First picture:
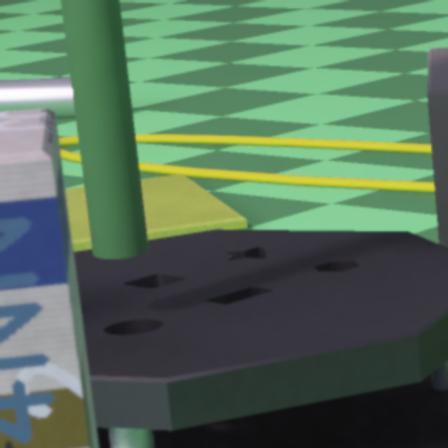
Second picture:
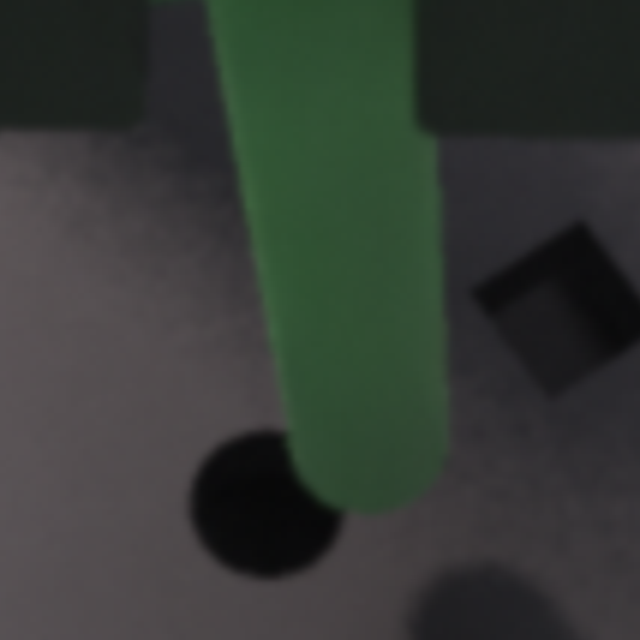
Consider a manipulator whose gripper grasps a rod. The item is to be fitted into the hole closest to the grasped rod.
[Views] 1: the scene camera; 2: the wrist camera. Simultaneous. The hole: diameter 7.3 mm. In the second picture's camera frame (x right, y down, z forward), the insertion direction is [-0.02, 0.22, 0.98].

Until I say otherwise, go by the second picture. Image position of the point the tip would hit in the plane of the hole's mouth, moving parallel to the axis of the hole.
(364, 500)

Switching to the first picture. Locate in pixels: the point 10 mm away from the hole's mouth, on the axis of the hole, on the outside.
(123, 248)

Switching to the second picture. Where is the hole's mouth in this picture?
(267, 504)

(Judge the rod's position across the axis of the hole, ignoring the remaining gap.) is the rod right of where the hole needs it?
yes

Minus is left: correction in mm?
-4 mm

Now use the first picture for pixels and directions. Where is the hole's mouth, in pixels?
(133, 327)

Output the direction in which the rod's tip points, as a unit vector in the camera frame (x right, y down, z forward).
[0.05, 0.93, 0.36]

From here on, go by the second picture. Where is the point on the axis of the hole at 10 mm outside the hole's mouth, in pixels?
(267, 432)

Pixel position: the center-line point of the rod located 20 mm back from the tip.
(349, 262)

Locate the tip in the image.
(370, 438)

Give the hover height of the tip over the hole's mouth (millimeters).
9

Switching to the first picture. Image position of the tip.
(120, 250)

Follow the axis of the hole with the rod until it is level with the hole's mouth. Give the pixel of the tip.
(129, 319)

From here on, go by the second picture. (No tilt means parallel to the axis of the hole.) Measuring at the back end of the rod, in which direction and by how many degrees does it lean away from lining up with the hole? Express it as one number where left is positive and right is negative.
+4°

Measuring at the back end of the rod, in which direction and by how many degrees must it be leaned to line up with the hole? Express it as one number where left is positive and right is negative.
-4°

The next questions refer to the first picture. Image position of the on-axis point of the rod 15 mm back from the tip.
(106, 132)
